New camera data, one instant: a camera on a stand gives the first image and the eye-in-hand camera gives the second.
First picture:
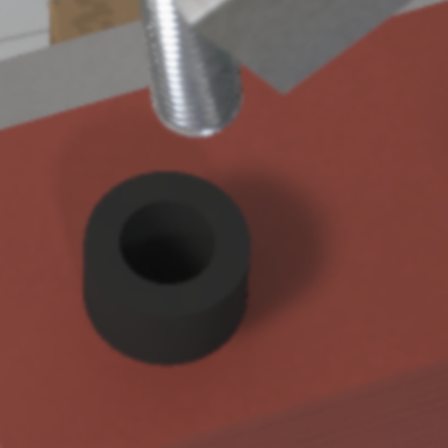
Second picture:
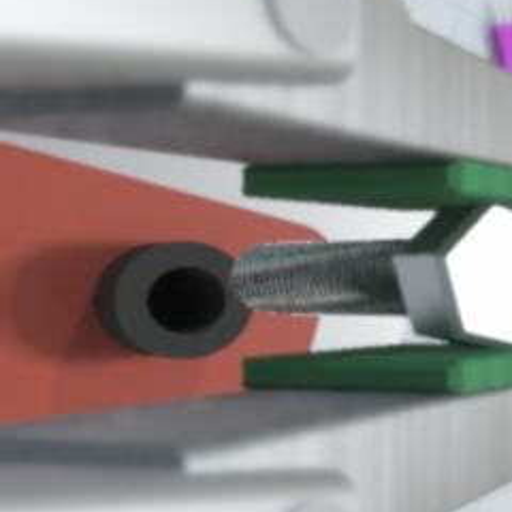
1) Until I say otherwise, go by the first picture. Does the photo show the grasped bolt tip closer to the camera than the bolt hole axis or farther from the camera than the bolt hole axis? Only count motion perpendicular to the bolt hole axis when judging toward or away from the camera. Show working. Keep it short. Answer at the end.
The first picture: tip at [197, 98], bolt hole at [167, 242]
The second picture: tip at [267, 278], bolt hole at [187, 300]
Let g be the gap along the axis, d the offset away from the first picture's camera, and s the offset to the right in the first picture
s ≈ 1.6 mm
In the first picture it looks 9.4 mm out along the axis: 0.5 g + 0.87 d - 0.01 s = 9.4
In the second picture it looks 5.4 mm out along the axis: 0.27 g - 0.52 d - 0.81 s = 5.4
Solving: g = 21.7 mm, d = -1.6 mm
Answer: Closer
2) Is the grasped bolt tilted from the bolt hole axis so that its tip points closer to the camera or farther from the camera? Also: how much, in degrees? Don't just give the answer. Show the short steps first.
Tip at [197, 98]
10 mm back along its center line: [189, 20]
If it were straight, that would be at [201, 12]
The difference has a component of 7.9 px closer to the camera
At about 13.45 px/mm, that's 7.9 / 13.45 = 0.6 mm
Its tail end leans asin(0.6 / 10) = 3° that way, so its tip points farther from the camera
Answer: Farther, 3 deg
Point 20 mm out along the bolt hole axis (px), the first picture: [173, 89]
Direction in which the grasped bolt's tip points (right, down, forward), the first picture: [0.12, 0.53, 0.84]
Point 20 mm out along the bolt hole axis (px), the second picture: [264, 303]
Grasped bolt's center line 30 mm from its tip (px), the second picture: [478, 277]
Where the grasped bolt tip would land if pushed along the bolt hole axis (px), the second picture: [183, 278]
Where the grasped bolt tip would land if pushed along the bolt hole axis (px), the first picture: [188, 263]
